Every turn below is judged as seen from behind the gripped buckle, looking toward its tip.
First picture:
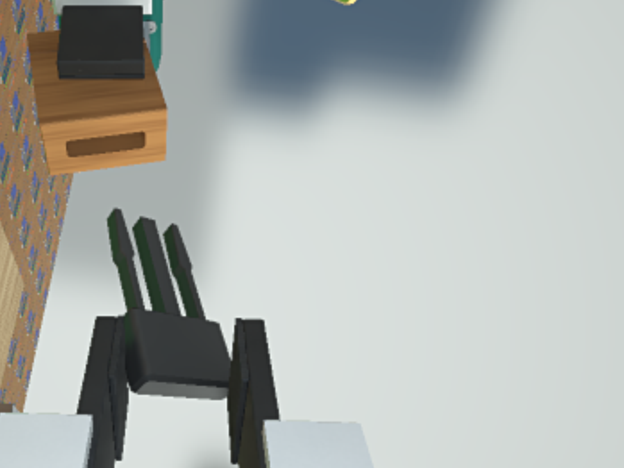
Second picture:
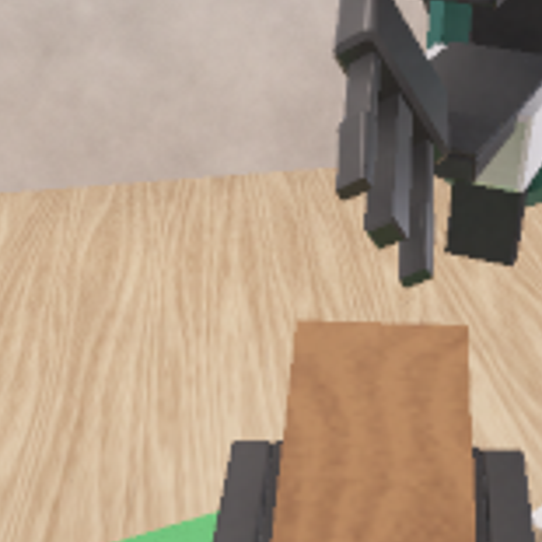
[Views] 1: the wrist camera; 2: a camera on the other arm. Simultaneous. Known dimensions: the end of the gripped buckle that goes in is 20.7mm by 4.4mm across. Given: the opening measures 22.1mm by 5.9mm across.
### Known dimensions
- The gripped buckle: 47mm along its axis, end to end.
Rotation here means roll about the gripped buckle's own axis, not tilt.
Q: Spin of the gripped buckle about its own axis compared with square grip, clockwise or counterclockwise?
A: Clockwise

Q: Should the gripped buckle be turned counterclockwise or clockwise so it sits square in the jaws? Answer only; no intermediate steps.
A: Counterclockwise

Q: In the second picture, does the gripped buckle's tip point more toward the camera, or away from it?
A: Toward
